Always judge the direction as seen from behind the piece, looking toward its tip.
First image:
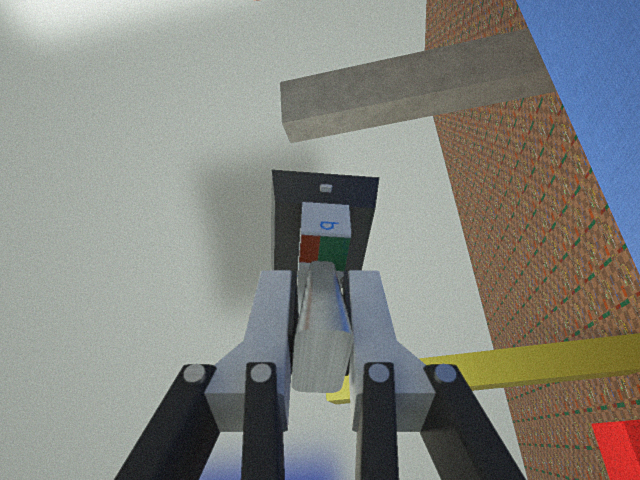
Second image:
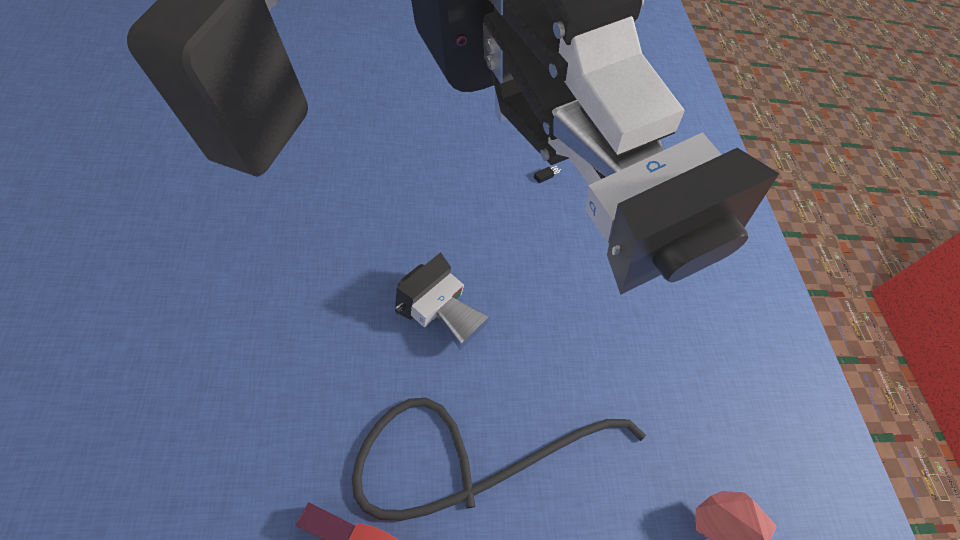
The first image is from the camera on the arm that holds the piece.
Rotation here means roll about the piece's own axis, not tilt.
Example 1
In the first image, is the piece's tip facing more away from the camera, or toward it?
Away
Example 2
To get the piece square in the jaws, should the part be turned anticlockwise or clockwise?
Anticlockwise
